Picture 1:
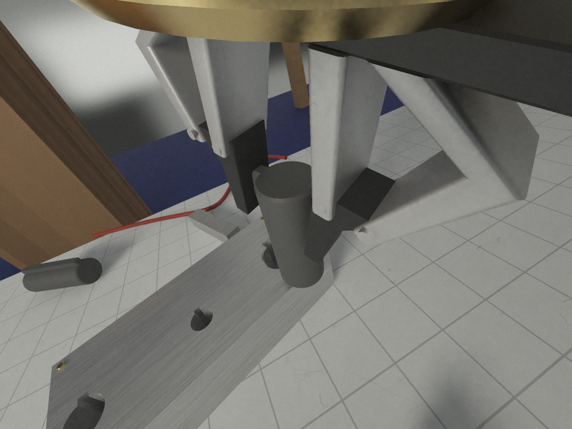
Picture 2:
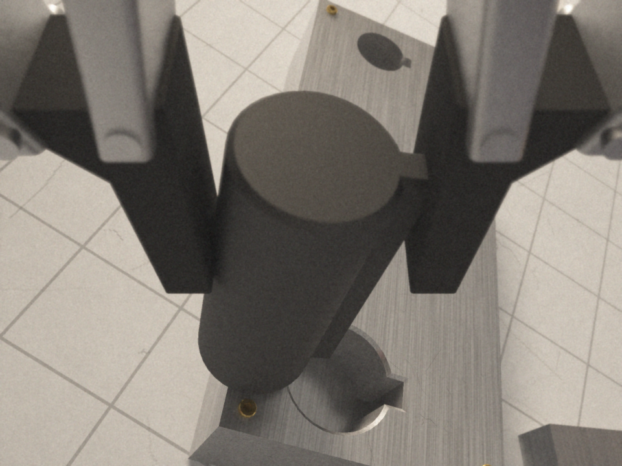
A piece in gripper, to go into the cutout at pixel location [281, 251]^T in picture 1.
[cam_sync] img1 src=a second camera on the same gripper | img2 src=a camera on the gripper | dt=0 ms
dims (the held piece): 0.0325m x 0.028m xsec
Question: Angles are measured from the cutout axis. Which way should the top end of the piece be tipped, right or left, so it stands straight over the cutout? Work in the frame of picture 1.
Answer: It should be tipped left.
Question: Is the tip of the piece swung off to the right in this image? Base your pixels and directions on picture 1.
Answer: No.
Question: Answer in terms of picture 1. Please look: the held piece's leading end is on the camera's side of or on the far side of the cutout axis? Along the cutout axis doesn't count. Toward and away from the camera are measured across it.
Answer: Camera's side
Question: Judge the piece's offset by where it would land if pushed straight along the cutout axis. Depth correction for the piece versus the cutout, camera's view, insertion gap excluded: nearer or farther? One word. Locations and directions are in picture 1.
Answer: farther
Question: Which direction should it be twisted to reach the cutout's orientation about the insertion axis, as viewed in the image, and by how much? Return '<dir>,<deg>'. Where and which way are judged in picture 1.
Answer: clockwise,8
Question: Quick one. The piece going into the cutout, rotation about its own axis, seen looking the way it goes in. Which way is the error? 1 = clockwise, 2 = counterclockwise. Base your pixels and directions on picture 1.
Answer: 2
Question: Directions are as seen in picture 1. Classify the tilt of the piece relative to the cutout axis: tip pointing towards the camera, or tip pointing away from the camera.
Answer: Away
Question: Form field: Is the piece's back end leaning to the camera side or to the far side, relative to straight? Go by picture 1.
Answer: The back end leans 8° to the camera side.
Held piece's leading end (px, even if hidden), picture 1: (301, 268)
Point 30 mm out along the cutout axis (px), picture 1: (269, 221)
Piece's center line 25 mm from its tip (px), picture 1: (297, 245)
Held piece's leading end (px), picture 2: (255, 340)
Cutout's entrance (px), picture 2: (340, 375)
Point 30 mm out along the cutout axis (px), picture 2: (394, 332)
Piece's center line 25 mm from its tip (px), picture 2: (271, 293)
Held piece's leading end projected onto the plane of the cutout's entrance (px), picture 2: (252, 343)
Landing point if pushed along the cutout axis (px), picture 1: (302, 270)
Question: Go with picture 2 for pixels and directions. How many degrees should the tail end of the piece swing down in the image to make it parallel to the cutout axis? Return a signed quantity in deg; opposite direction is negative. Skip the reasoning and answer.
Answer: 1
